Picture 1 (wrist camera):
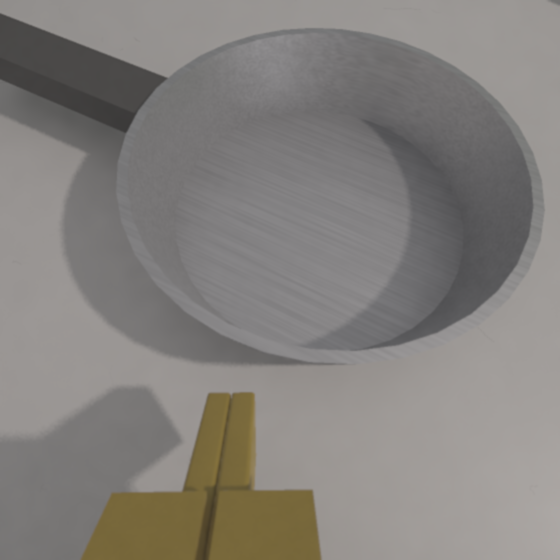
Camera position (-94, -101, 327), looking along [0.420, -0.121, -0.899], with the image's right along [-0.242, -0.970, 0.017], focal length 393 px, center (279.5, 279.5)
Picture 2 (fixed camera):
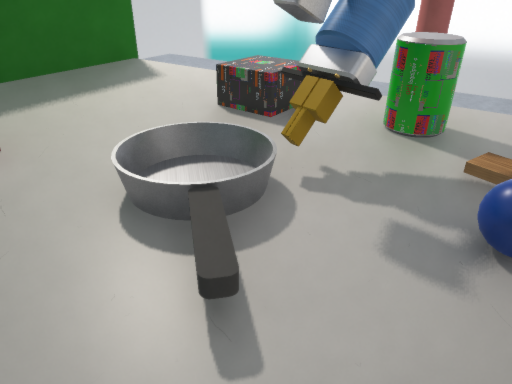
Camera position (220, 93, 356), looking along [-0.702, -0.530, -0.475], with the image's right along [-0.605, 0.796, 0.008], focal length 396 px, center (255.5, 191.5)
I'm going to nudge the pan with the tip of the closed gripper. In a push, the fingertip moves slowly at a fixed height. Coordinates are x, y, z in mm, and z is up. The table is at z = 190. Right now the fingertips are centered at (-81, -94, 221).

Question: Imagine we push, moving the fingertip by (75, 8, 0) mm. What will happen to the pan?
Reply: It slides, and turns clockwise by about 30° (seen from above).
